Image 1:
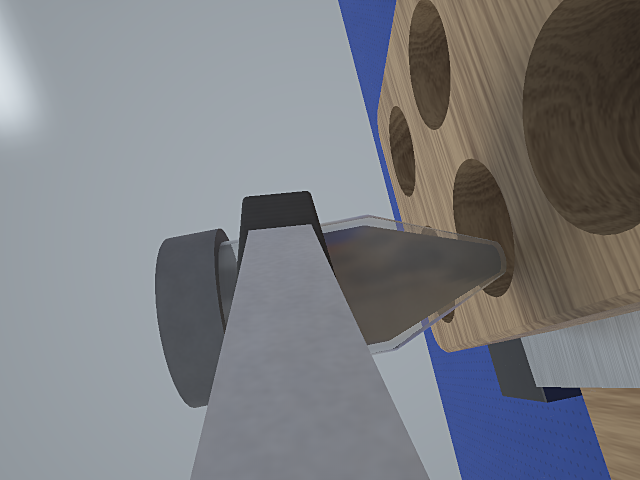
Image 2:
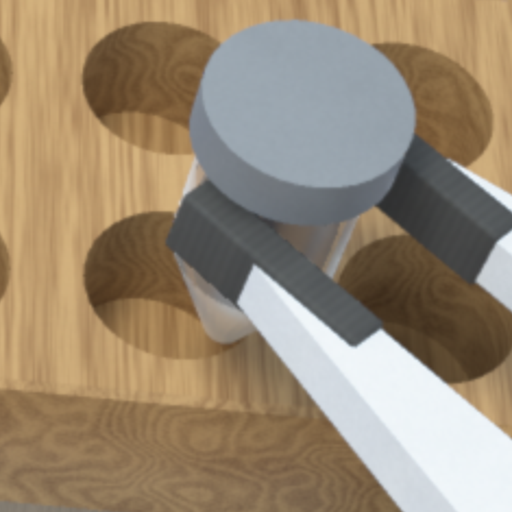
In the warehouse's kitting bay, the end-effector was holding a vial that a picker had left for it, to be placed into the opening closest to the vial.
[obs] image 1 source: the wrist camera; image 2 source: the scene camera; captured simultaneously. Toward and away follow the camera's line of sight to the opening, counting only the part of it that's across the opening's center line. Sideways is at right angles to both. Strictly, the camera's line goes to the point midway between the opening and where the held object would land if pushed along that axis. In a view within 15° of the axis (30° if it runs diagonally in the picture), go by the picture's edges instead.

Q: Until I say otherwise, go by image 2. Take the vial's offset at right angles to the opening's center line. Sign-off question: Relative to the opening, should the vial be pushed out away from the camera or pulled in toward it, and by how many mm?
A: Out away from the camera, 5.8 mm
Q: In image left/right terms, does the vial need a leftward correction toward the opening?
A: Yes
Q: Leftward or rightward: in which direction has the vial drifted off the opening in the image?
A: Rightward
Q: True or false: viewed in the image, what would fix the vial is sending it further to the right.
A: False
